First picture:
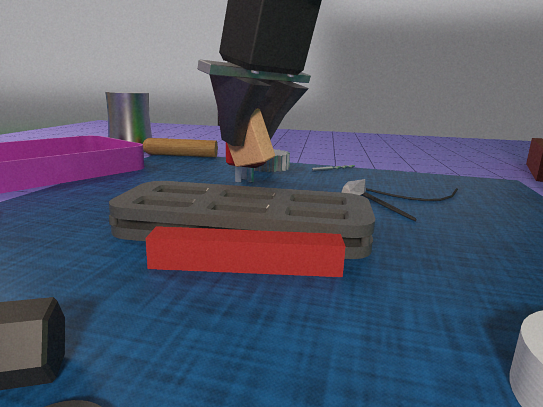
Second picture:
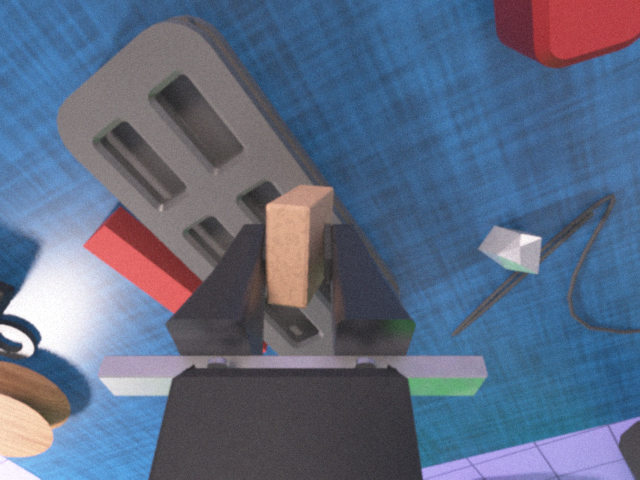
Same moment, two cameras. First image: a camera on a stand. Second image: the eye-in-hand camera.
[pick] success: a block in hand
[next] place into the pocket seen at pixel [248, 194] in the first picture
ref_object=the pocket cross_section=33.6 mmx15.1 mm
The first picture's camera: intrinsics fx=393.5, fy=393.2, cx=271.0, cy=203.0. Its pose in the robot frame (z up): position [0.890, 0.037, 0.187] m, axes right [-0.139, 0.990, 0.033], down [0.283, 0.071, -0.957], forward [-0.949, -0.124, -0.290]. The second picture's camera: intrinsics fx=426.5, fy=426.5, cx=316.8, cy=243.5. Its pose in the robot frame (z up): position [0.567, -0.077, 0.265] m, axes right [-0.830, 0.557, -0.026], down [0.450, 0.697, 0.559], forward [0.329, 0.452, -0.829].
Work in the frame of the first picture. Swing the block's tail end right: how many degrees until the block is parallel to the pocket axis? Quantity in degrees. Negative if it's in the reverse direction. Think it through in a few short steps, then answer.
Leading end at (255, 162)
10 mm back along its center line: (250, 148)
If it were straight, that would be at (255, 148)
The difference has a component of 4.9 px left
At about 1.41 px/mm, that's 4.9 / 1.41 = 3.5 mm
Its tail end leans asin(3.5 / 10) = 20° that way, so its leading end points right
Answer: 20

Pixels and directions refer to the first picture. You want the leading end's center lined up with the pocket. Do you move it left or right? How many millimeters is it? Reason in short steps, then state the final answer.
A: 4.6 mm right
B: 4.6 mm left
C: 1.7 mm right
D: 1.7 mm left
Leading end at (255, 162), pocket at (248, 194)
Gap along the axis ≈ 19.2 mm
Pushed straight in, it lands at (254, 187)
Its miss has a component of 6.5 px right
Scale that way ≈ 1.41 px/mm
Offset = 6.5 / 1.41 = 4.6 mm
Answer: B

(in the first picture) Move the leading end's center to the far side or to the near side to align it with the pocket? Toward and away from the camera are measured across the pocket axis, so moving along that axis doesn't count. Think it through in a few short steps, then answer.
The first picture: leading end at (255, 162), pocket at (248, 194)
The second picture: leading end at (315, 228), pocket at (278, 221)
Let g be the gap along the axis, d the offset away from the first picture's camera, and s the offset to the right in the first picture
s ≈ 4.6 mm
In the first picture it looks 23.1 mm out along the axis: 0.96 g + 0.27 d = 23.1
In the second picture it looks -0.2 mm out along the axis: 0.52 g - 0.71 d + 0.47 s = -0.2
Solving: g = 19.2 mm, d = 17.4 mm
Answer: Near side

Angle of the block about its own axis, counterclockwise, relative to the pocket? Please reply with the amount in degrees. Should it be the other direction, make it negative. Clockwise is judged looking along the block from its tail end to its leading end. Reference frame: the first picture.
-34

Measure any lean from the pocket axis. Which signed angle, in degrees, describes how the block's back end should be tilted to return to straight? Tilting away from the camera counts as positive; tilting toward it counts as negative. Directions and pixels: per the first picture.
-3°

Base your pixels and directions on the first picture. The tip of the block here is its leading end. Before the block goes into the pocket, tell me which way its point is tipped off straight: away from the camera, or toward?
Toward

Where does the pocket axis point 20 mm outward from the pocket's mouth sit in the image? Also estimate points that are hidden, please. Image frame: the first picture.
(248, 165)

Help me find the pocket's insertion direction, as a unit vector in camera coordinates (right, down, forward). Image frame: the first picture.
[-0.03, 0.96, 0.29]

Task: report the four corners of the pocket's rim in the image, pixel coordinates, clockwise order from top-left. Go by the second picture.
(238, 200), (268, 181), (316, 241), (287, 257)

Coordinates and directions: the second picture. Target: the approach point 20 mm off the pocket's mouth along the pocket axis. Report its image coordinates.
(273, 248)

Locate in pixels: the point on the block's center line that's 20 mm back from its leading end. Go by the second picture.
(300, 243)

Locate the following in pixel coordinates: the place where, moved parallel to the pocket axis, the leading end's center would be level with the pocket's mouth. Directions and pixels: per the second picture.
(316, 202)

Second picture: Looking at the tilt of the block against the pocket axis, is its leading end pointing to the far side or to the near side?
Far side
